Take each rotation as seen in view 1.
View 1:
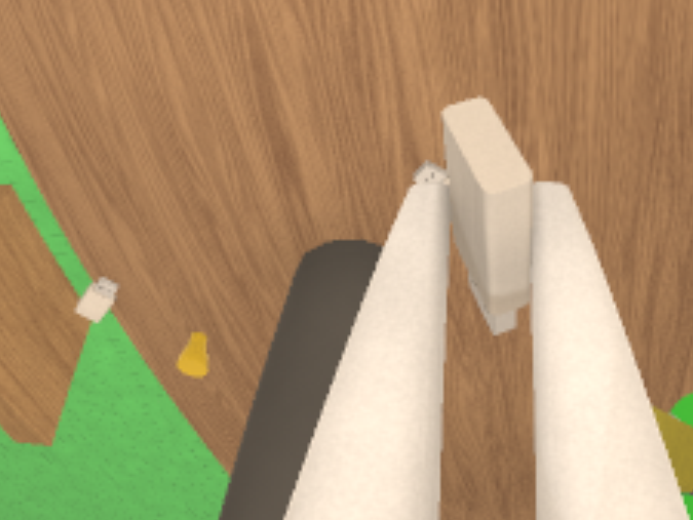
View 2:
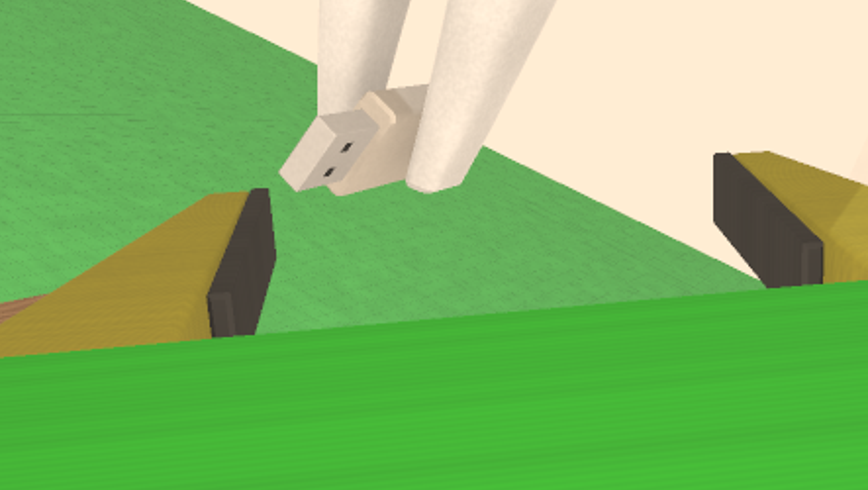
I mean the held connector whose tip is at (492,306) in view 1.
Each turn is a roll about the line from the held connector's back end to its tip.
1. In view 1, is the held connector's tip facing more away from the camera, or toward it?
Away
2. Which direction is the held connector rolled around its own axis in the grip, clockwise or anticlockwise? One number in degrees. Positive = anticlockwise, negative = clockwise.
+23
